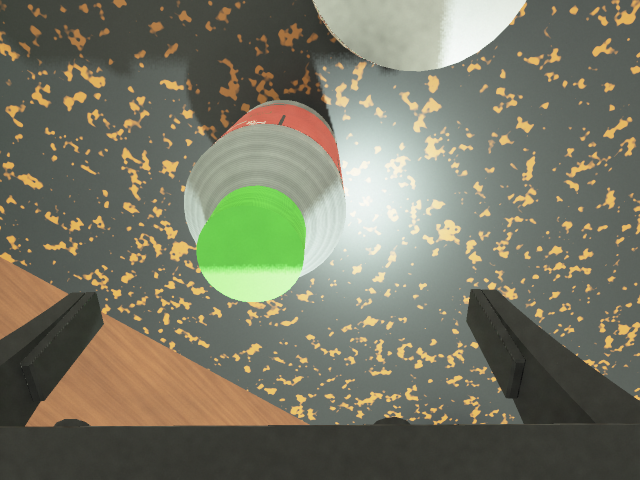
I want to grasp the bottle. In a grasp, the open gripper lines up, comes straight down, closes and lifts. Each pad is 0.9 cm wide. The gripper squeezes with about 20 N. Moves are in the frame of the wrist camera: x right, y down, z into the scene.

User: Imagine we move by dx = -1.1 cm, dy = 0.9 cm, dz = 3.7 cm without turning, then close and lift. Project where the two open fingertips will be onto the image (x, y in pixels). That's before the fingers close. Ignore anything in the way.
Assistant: (123, 318) and (398, 316)

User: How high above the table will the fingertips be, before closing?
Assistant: 9.3 cm

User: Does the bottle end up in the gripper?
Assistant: No
